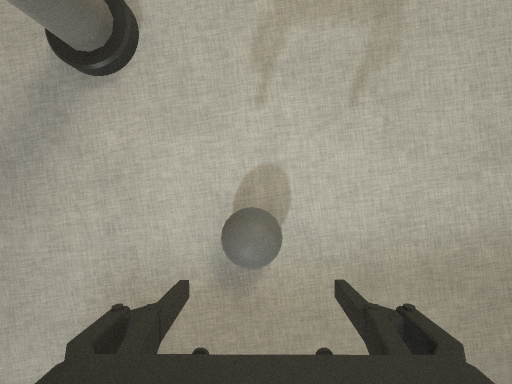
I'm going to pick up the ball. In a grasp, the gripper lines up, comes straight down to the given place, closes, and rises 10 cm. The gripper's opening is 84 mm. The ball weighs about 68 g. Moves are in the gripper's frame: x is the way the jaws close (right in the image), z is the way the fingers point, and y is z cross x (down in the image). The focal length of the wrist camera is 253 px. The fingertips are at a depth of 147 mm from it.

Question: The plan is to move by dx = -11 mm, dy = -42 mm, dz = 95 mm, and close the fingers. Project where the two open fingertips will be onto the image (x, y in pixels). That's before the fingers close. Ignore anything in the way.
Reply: [205, 204] and [294, 203]

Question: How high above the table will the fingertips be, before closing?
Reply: 39 mm

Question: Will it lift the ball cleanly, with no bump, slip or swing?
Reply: No.

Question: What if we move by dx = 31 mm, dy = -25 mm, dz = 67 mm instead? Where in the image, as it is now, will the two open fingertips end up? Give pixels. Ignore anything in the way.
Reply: [248, 226] and [348, 225]

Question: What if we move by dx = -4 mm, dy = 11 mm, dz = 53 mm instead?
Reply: [203, 275] and [309, 275]

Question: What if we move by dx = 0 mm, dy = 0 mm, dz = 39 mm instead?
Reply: [204, 267] and [319, 266]

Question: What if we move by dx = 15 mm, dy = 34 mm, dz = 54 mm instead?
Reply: [228, 303] and [333, 302]
